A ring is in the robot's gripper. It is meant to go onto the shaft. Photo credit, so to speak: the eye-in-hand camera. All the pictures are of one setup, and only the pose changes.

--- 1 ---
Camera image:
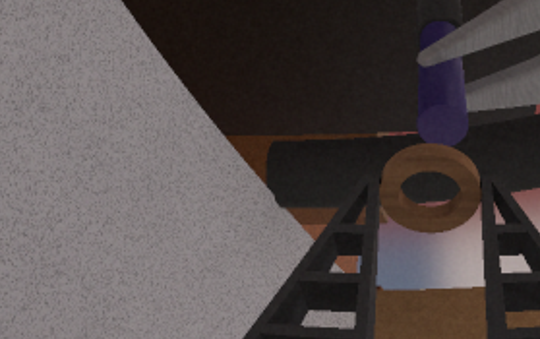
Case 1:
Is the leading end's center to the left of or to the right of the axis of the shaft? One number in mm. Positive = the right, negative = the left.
-3.1

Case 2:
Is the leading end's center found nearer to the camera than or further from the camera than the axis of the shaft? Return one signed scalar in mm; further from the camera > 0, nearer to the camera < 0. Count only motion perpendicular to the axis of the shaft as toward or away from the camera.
0.6

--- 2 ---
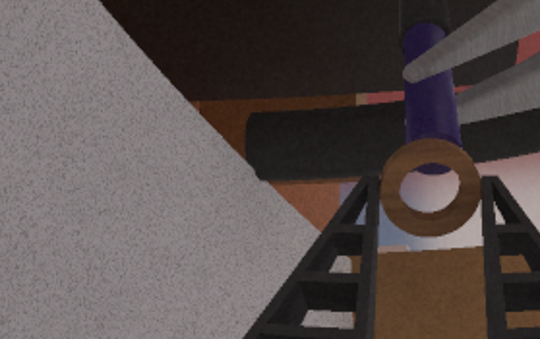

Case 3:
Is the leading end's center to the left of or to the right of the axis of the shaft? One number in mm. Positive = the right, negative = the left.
-1.7

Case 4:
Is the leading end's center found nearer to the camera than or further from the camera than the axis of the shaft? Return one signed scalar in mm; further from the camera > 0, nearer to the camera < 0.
3.2

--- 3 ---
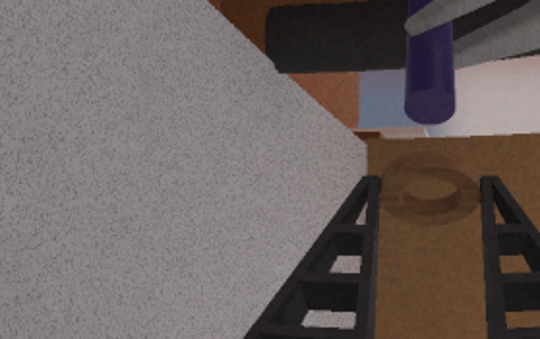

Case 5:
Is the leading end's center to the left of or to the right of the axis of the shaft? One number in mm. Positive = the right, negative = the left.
0.0

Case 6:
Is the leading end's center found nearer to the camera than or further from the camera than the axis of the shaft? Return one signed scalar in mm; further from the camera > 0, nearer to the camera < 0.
0.1

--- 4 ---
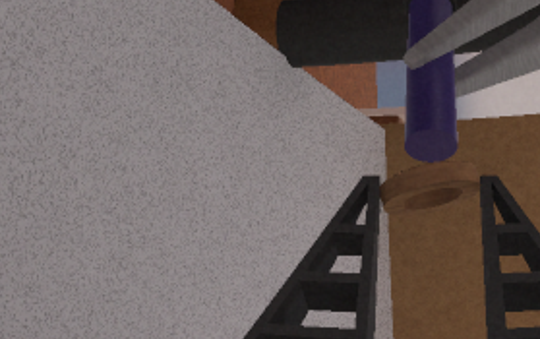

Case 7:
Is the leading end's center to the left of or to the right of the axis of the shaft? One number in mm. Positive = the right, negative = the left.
-0.8

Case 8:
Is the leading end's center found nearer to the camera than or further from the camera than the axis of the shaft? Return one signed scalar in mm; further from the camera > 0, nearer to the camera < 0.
-4.4

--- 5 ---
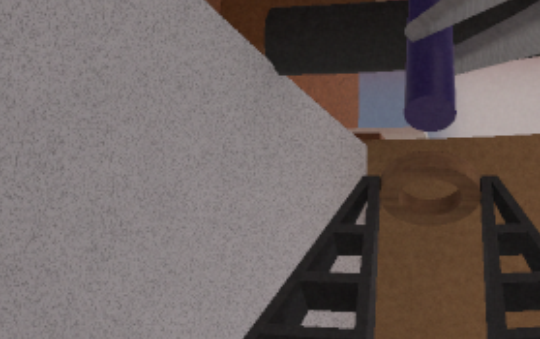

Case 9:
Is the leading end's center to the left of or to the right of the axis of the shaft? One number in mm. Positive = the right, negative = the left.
0.0

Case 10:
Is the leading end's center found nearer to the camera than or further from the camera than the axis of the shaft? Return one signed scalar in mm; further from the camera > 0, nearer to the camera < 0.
0.0

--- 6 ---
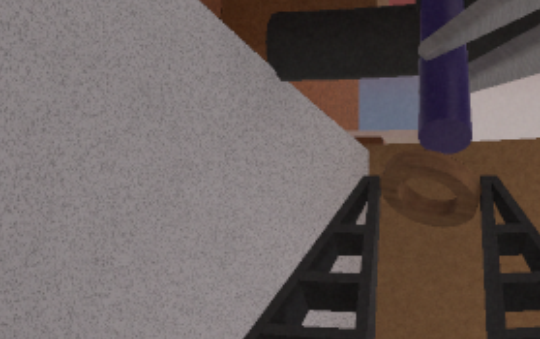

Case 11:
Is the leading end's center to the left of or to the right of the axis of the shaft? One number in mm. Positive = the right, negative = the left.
-2.9

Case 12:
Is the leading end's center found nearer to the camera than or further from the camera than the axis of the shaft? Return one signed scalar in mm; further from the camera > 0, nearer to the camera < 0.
0.2

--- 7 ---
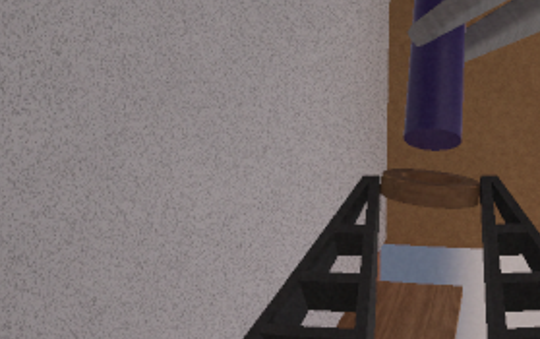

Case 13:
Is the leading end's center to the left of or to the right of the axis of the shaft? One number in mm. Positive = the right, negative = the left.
0.2

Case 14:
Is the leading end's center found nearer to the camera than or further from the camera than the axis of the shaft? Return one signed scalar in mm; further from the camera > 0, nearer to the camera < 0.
4.2

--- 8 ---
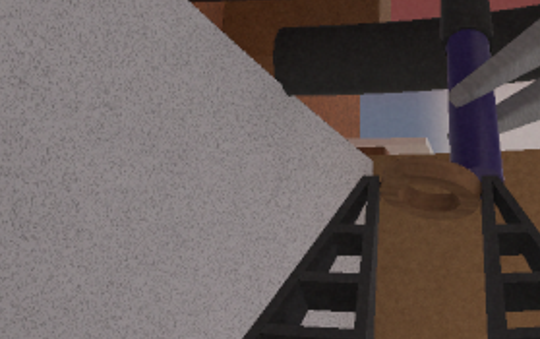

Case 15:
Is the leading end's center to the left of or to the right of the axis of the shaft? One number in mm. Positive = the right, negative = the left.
-10.2

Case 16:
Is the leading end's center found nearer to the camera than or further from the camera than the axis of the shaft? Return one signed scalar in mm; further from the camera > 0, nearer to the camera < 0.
-10.5
